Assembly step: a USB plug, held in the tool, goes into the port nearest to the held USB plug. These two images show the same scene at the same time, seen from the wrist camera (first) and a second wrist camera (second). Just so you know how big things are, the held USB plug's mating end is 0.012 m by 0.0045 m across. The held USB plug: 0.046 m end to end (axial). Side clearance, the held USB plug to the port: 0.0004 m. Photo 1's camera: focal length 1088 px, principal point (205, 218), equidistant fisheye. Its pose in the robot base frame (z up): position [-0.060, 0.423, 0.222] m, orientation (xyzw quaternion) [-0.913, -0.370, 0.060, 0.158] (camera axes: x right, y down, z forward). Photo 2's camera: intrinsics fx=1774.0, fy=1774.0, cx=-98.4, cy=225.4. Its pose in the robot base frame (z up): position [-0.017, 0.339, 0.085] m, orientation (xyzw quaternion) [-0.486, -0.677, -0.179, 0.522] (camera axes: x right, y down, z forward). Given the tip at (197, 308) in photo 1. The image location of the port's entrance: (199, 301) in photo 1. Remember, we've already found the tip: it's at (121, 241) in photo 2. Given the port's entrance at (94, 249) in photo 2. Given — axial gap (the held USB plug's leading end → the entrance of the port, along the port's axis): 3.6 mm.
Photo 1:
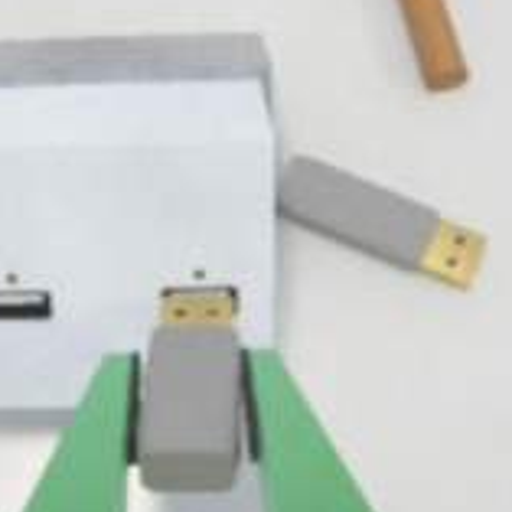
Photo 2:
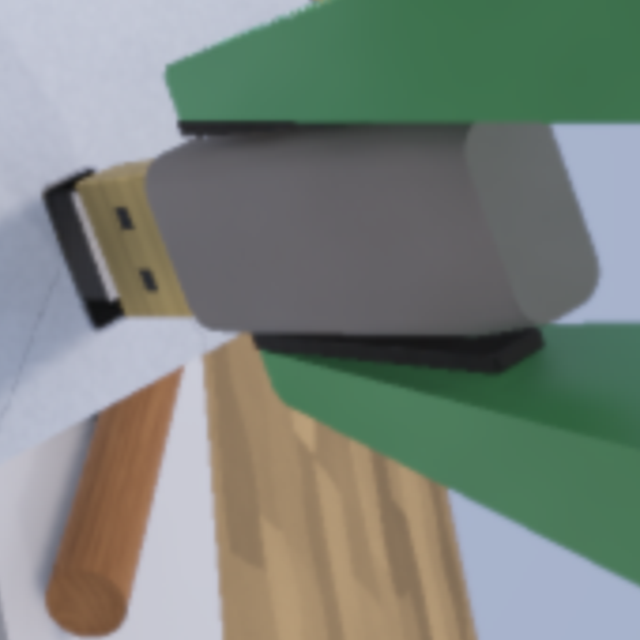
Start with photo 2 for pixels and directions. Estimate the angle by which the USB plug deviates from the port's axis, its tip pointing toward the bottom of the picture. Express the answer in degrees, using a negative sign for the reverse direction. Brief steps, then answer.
Tip at (121, 241)
30 mm back along its center line: (357, 224)
If it were straight, that would be at (365, 244)
The difference has a component of 20.6 px toward the top of the picture
At about 15.1 px/mm, that's 20.6 / 15.1 = 1.4 mm
Its rear end leans asin(1.4 / 30) = 3° that way, so its tip points toward the bottom of the picture
Answer: 3
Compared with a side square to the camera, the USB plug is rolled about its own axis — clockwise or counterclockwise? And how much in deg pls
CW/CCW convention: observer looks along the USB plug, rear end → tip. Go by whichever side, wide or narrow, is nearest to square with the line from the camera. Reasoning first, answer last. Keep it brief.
Across its tip, its midline runs from (94, 173) to (147, 308)
Square to the camera, that would run from (115, 168) to (126, 314)
So it's rolled about 20° counterclockwise
Answer: counterclockwise, 20°
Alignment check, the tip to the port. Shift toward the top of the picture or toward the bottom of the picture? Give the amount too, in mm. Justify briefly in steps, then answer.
Tip at (121, 241), port at (94, 249)
Gap along the axis ≈ 3.6 mm
Pushed straight in, it lands at (98, 241)
Its miss has a component of 8.3 px toward the top of the picture
Scale that way ≈ 12.0 px/mm
Offset = 8.3 / 12.0 = 0.7 mm
Answer: down, 0.7 mm
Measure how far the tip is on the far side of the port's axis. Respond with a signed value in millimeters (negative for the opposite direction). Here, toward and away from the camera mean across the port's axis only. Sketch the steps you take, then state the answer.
Photo 2: tip at (121, 241), port at (94, 249)
Photo 1: tip at (197, 308), port at (199, 301)
Let g be the gap along the axis, d the offset away from photo 2's camera, and s the offset downward in photo 2
s ≈ -0.7 mm
In photo 2 it looks 2.2 mm out along the axis: 0.52 g + 0.85 d = 2.2
In photo 1 it looks 1.1 mm out along the axis: 0.47 g - 0.8 d + 0.38 s = 1.1
Solving: g = 3.6 mm, d = 0.4 mm
Answer: 0.4
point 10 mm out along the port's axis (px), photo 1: (201, 330)
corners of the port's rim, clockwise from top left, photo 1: (162, 289), (236, 287), (236, 314), (163, 316)
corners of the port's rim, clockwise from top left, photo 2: (43, 190), (93, 166), (143, 306), (94, 331)
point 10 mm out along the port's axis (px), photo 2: (161, 250)
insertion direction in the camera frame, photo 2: [-0.43, 0.00, 0.90]
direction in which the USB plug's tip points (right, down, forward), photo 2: [-0.41, 0.05, 0.91]
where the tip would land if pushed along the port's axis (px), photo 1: (197, 298)
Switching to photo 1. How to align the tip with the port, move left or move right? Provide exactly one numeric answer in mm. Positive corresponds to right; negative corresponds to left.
0.4
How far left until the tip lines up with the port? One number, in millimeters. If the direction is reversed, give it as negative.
-0.4
